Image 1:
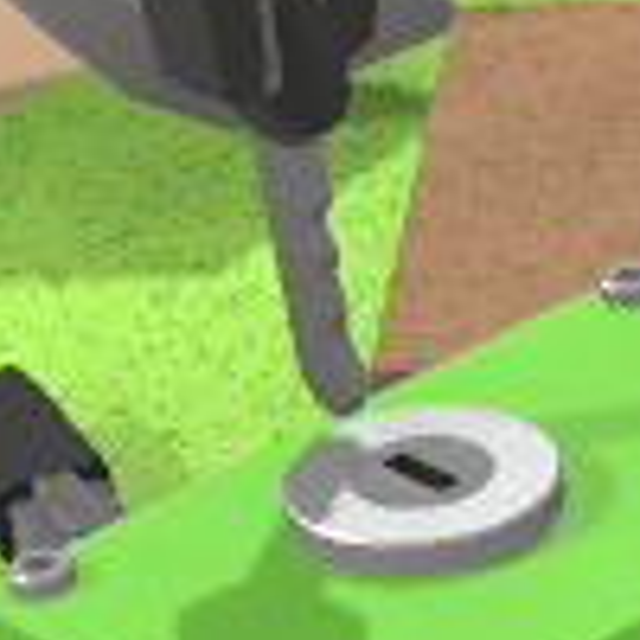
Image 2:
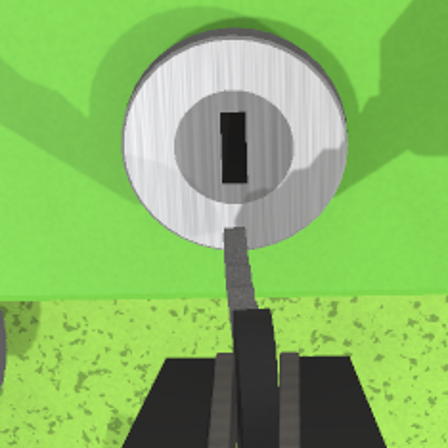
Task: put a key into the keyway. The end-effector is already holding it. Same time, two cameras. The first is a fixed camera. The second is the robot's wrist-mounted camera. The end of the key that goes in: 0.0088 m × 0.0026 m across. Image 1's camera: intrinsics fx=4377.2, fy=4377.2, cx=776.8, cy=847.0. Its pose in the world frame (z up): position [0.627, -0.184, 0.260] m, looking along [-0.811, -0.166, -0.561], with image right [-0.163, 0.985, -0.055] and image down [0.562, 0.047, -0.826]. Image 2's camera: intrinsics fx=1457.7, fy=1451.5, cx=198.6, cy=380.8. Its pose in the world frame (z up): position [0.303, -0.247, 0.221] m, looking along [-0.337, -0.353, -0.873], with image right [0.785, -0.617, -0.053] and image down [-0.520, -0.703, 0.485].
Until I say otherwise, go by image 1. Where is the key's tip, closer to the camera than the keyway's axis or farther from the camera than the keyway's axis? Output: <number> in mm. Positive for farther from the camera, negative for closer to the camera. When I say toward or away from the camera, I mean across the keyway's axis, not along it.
9.6
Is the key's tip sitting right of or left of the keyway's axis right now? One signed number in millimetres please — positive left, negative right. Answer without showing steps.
7.0
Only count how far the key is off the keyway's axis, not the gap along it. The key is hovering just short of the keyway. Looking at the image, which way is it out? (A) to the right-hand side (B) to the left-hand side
B
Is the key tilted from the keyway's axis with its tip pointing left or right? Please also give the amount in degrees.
4 degrees right
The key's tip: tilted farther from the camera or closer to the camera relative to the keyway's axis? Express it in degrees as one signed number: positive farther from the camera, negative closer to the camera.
4
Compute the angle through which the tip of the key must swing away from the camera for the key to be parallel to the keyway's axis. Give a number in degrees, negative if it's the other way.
-4
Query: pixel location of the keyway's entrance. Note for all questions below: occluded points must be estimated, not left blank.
[421, 472]
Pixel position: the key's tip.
[343, 410]
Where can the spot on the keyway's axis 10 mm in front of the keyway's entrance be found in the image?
[411, 382]
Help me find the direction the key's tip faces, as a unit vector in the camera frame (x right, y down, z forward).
[0.11, 0.78, 0.62]
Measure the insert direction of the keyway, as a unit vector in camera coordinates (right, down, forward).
[0.06, 0.83, 0.56]
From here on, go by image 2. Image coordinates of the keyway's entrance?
[233, 148]
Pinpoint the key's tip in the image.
[234, 245]
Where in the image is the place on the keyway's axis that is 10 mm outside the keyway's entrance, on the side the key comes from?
[231, 177]
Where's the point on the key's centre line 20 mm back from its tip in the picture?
[243, 313]
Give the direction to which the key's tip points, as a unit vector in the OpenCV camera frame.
[-0.03, -0.47, 0.88]
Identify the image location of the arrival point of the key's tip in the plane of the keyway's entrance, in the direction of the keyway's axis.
[234, 236]
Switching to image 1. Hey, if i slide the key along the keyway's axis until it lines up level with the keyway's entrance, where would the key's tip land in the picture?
[346, 434]
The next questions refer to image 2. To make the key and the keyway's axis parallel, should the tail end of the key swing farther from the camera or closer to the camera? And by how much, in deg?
1 degree farther
